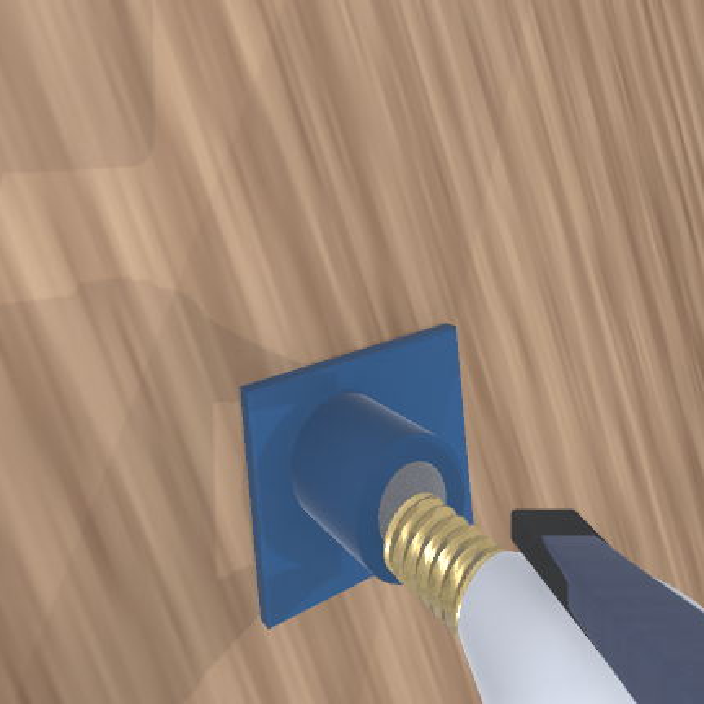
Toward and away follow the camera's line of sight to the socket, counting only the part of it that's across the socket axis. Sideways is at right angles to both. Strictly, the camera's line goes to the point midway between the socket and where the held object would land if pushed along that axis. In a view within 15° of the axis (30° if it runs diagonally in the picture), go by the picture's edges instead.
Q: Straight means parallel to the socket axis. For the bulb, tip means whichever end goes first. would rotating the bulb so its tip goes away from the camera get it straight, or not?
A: yes
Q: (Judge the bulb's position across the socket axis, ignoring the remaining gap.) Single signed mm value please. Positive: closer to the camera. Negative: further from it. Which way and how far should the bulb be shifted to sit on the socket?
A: -2.8
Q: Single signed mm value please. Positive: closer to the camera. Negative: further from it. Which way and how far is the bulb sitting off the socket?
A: 2.8
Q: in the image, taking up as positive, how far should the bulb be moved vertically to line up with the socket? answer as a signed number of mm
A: +3.9 mm
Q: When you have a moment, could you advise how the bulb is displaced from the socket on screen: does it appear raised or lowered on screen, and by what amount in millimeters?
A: Lowered, 3.9 mm
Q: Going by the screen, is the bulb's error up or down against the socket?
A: The error is down on the screen.
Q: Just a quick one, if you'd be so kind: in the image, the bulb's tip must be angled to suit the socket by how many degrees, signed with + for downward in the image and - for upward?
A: +3°
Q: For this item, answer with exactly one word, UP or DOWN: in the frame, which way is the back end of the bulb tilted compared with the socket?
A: DOWN
